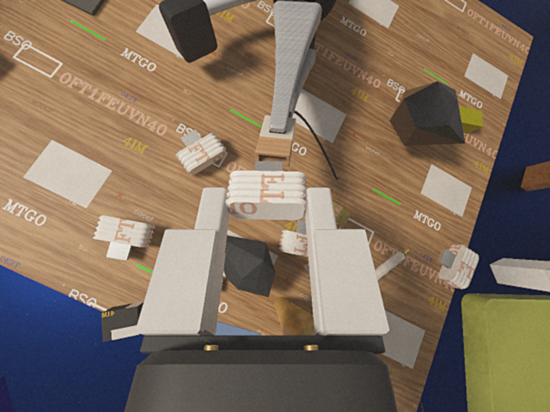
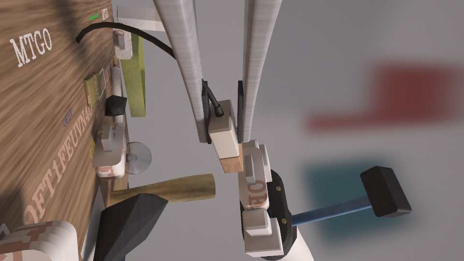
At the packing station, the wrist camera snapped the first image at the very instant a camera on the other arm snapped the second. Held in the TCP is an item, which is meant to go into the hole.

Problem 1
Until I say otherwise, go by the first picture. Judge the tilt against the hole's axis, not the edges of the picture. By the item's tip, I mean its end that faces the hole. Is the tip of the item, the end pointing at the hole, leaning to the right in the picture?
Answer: No
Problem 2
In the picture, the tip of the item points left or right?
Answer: left
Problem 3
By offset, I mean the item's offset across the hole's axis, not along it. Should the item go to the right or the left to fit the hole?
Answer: It should go to the right.
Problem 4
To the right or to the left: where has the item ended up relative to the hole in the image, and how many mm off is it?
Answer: To the left, 1.6 mm
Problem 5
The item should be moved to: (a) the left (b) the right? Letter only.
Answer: b
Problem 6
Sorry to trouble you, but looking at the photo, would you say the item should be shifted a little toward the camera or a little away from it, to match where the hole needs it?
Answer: away
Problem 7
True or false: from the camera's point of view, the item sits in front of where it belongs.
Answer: True
